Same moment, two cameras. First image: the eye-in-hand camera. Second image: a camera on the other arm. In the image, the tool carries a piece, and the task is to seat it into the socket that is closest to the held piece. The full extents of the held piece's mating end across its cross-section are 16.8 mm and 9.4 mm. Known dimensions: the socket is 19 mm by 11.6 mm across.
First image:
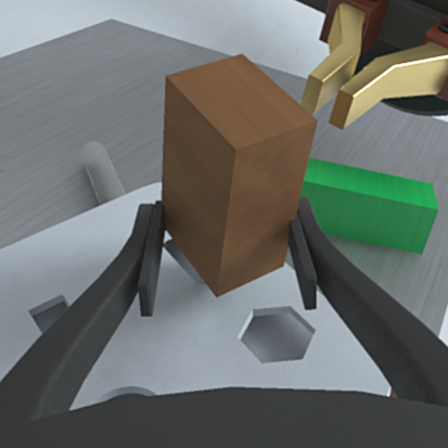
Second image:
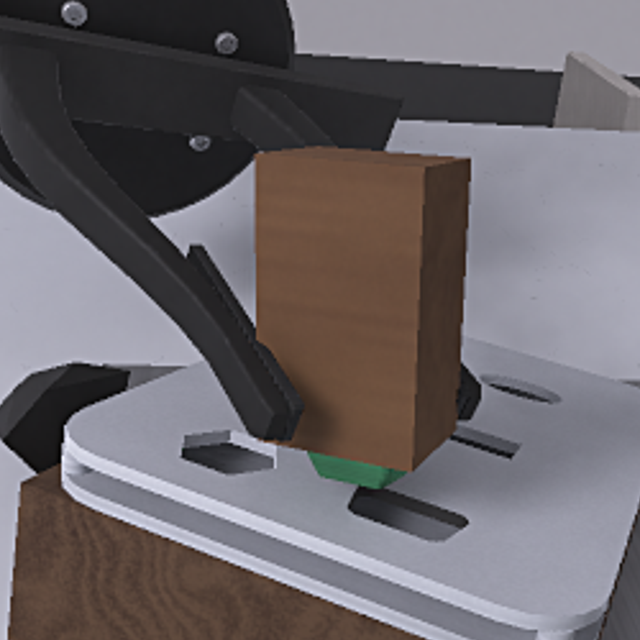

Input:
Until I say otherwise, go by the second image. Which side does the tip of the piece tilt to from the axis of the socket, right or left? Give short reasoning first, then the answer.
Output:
Tip at (358, 474)
30 mm back along its center line: (363, 286)
If it were straight, that would be at (394, 290)
The difference has a component of 31.8 px left
At about 6.79 px/mm, that's 31.8 / 6.79 = 4.7 mm
Its rear end leans asin(4.7 / 30) = 9° that way, so its tip points right
Answer: Right

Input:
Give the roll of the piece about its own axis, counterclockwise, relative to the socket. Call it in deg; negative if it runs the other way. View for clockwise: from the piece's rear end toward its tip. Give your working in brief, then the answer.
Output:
Across its tip, its midline runs from (321, 466) to (397, 482)
Matched to the socket, that would run from (321, 466) to (397, 481)
So it's rolled about 2° clockwise
Answer: -2

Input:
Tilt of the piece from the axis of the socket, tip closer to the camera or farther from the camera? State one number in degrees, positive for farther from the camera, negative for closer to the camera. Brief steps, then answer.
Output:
If it were straight, the piece would be seen about 65° from end-on
It's seen about 65° from end-on
Its rear end leans 65 - 65 = 0°
Answer: 0
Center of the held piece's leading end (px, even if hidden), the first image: (218, 262)
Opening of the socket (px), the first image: (198, 254)
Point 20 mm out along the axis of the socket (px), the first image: (193, 193)
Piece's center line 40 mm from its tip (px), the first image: (234, 133)
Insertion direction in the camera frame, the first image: [0.05, 0.80, 0.60]
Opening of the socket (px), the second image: (404, 513)
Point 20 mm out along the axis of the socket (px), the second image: (430, 394)
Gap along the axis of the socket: 3.9 mm
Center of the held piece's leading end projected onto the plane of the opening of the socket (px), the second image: (354, 496)
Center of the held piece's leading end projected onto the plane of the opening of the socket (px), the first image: (219, 273)

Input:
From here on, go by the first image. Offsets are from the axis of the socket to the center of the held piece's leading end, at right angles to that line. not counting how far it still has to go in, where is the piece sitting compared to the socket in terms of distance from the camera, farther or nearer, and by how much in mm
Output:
nearer, 7.1 mm

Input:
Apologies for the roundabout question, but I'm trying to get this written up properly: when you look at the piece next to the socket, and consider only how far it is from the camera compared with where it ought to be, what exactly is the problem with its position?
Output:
It's too close to the camera

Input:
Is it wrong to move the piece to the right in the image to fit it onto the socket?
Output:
Yes

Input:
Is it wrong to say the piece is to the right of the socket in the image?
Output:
No
